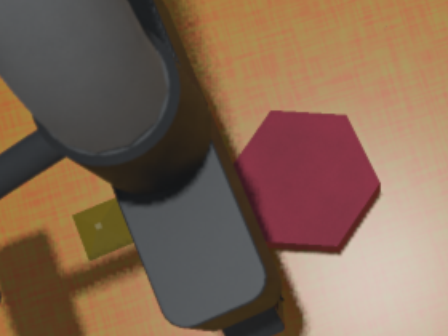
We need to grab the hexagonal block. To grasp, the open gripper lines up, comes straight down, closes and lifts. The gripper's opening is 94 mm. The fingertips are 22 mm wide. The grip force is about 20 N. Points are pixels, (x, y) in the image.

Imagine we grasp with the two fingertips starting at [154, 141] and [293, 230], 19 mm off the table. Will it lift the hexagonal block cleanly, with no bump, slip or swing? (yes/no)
no
